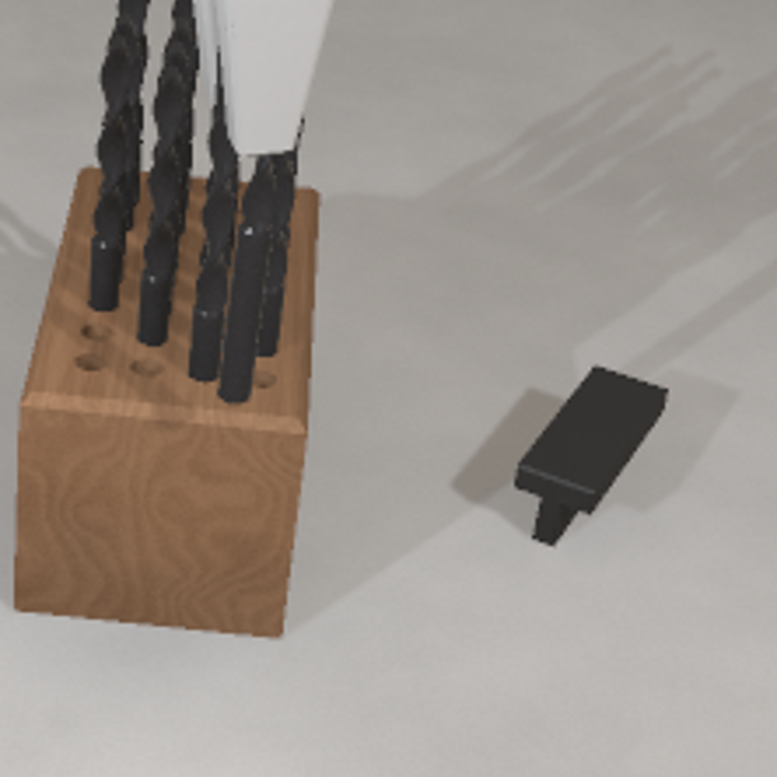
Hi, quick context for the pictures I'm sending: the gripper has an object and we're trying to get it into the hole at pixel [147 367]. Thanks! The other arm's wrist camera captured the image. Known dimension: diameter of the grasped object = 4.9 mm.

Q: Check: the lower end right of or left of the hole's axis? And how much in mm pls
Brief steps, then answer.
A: Lower end at (233, 398), hole at (147, 367)
Gap along the axis ≈ 8.9 mm
Pushed straight in, it lands at (228, 448)
Its miss has a component of 87.8 px right
Scale that way ≈ 6.57 px/mm
Offset = 87.8 / 6.57 = 13.4 mm
=> right, 13.4 mm
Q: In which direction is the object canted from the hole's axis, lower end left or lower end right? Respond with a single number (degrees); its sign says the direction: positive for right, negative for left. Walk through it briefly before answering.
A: Lower end at (233, 398)
30 mm back along its center line: (257, 209)
If it were straight, that would be at (251, 217)
The difference has a component of 6.0 px right
At about 7.25 px/mm, that's 6.0 / 7.25 = 0.8 mm
Its upper end leans asin(0.8 / 30) = 2° that way, so its lower end points left
=> -2
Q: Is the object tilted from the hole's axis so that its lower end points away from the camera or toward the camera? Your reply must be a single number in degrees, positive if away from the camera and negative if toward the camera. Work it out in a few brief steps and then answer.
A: Lower end at (233, 398)
30 mm back along its center line: (257, 209)
If it were straight, that would be at (251, 217)
The difference has a component of 9.1 px away from the camera
At about 3.49 px/mm, that's 9.1 / 3.49 = 2.6 mm
Its upper end leans asin(2.6 / 30) = 5° that way, so its lower end points toward the camera
=> -5
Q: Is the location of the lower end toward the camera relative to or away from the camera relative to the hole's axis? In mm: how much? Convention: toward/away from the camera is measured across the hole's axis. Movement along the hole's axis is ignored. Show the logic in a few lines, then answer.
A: Lower end at (233, 398), hole at (147, 367)
Gap along the axis ≈ 8.9 mm
Pushed straight in, it lands at (228, 448)
Its miss has a component of 73.3 px toward the camera
Scale that way ≈ 3.67 px/mm
Offset = 73.3 / 3.67 = 20.0 mm
=> toward, 20.0 mm
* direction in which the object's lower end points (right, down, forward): [-0.09, 0.86, 0.51]
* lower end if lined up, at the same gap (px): (150, 319)
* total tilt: 5 degrees
